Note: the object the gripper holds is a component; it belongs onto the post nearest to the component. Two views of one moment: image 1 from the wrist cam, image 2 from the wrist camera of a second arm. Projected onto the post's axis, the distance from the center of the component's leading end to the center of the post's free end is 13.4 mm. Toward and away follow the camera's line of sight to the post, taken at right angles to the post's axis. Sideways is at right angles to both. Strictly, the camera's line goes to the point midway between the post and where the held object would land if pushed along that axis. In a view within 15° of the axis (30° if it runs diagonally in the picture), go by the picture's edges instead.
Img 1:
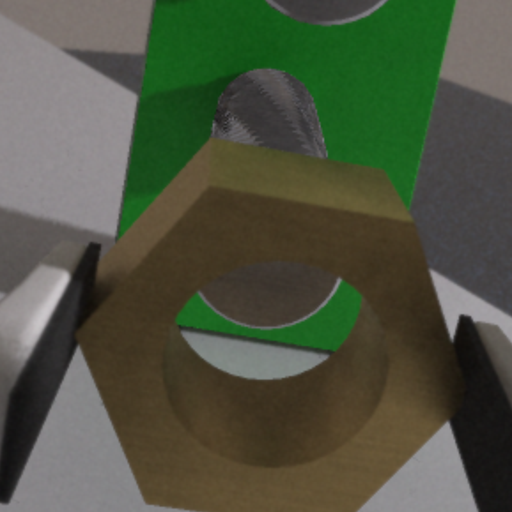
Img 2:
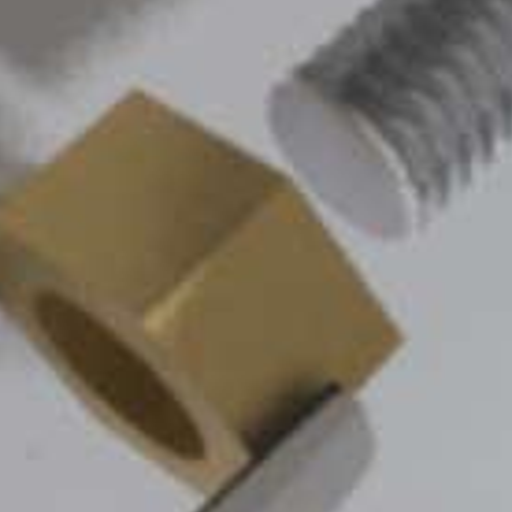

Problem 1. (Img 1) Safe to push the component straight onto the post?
Not yet. Swing the component's rear end 3° left, pivoting on its leading end. Then slide it straight on.

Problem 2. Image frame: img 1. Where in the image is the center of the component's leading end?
(267, 292)

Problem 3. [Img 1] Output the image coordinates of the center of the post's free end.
(266, 256)

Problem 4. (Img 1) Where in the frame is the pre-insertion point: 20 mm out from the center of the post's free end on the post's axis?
(266, 314)

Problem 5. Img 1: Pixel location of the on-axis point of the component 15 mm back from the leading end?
(273, 345)

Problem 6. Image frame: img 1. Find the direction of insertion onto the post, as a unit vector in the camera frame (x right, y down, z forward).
[-0.01, -0.23, 0.97]

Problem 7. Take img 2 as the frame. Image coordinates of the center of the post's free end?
(336, 167)

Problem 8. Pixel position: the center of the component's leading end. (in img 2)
(252, 243)

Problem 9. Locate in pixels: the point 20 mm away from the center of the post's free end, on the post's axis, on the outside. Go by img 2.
(207, 284)

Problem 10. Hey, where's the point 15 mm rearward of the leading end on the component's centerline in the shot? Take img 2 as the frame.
(154, 340)

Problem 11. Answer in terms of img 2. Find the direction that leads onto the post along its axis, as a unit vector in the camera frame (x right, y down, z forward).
[0.63, -0.61, 0.48]

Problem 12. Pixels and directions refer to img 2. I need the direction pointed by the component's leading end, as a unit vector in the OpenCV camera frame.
[0.59, -0.63, 0.51]

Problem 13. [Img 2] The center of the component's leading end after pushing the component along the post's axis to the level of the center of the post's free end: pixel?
(336, 167)

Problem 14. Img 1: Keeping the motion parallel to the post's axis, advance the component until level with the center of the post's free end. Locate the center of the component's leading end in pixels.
(266, 256)

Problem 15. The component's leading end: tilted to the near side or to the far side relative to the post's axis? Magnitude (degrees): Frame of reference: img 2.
Far side, 2°

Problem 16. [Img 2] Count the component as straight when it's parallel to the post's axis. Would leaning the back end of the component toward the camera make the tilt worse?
Yes
